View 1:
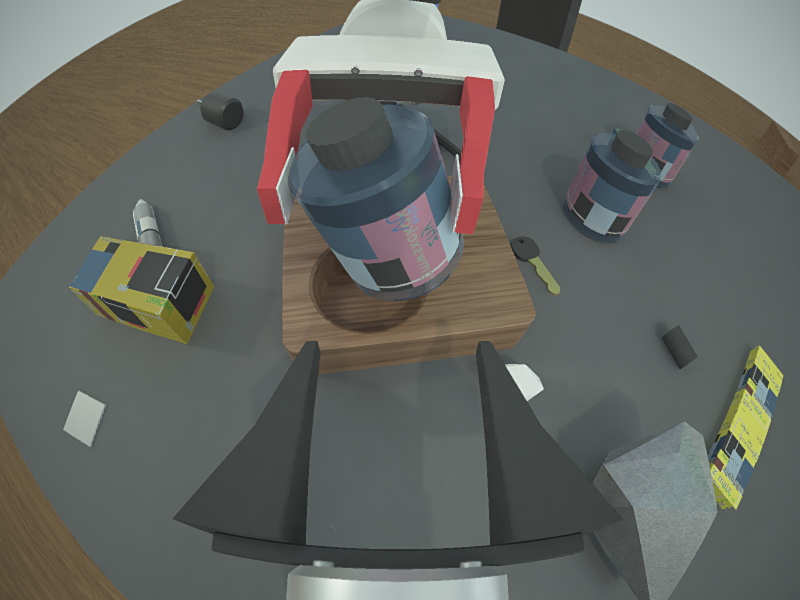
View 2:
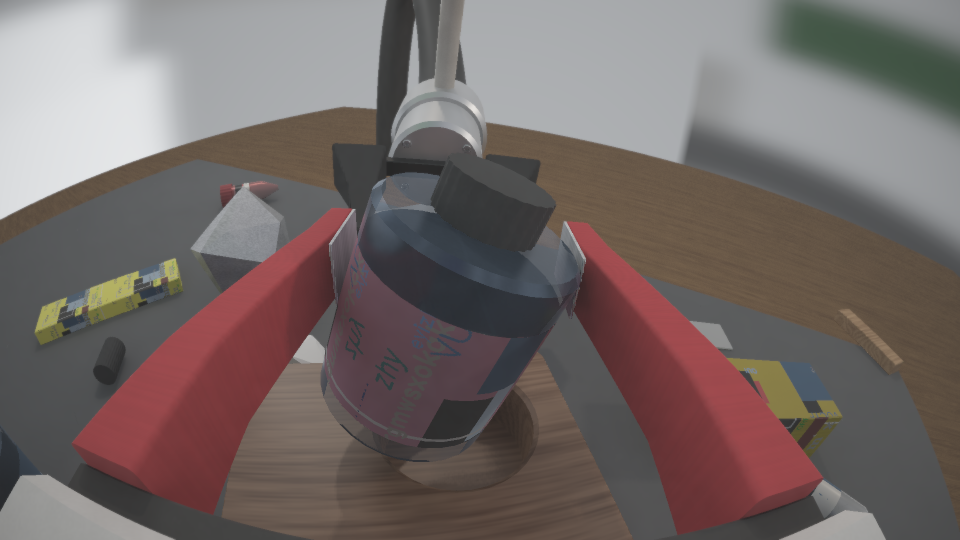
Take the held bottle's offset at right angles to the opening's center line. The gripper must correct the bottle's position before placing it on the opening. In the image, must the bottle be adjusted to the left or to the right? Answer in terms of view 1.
To the left
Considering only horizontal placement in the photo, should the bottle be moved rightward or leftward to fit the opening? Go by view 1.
It should be moved leftward.
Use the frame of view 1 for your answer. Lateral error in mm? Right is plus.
18.3 mm
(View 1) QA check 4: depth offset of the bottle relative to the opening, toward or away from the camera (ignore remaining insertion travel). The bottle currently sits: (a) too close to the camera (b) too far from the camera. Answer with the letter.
b
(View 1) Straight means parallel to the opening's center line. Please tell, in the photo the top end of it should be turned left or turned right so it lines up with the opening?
right
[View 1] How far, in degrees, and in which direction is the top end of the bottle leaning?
19.1° to the left
